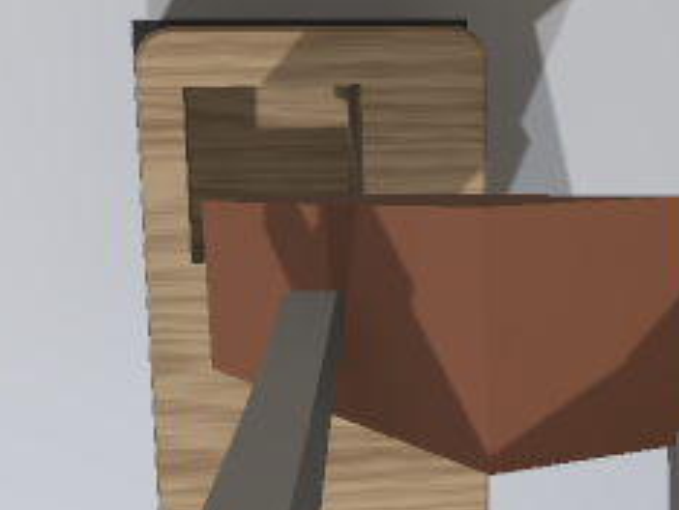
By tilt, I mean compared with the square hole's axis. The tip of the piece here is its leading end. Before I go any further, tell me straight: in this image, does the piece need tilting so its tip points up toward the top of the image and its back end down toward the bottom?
Yes

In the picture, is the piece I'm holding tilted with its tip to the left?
Yes

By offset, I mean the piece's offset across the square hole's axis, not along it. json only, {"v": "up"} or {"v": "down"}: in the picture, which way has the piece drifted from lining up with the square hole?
{"v": "down"}
